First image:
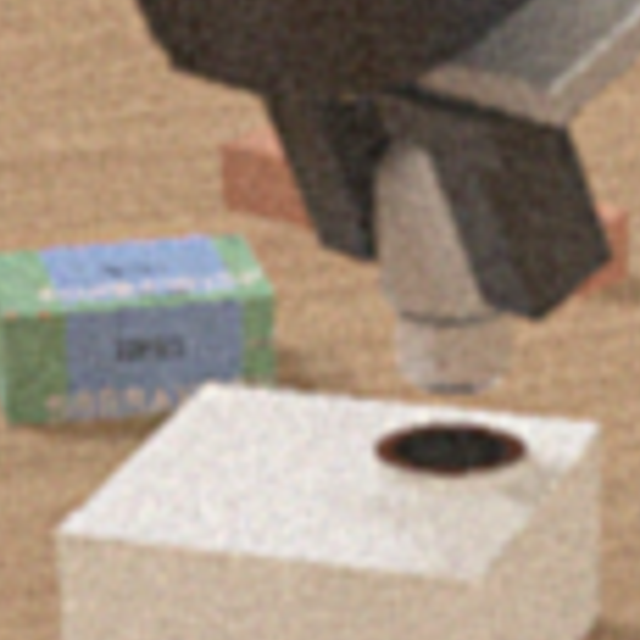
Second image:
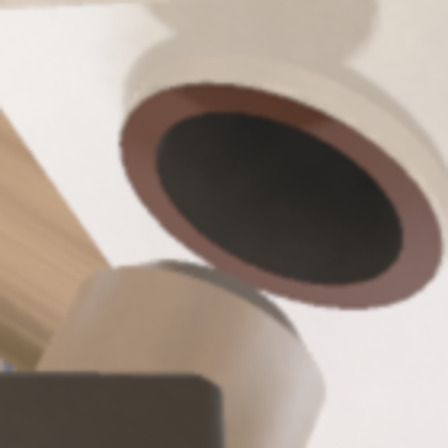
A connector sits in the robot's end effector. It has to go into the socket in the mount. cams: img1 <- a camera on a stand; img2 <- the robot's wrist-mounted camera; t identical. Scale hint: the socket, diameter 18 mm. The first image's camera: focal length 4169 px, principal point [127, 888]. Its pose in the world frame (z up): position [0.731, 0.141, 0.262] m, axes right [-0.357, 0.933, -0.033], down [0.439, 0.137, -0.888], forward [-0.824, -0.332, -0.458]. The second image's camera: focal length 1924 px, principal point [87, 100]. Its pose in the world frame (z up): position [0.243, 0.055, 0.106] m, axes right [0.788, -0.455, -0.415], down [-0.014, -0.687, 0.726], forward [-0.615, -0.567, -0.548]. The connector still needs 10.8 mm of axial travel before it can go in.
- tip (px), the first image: [455, 381]
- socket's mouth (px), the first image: [449, 448]
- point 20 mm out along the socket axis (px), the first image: [450, 321]
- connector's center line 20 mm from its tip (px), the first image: [454, 251]
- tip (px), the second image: [213, 318]
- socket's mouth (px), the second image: [276, 201]
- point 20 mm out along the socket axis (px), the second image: [160, 444]
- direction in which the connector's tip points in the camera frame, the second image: [0.41, -0.74, 0.54]
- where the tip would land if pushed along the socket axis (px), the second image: [274, 191]
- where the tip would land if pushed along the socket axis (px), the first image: [455, 450]
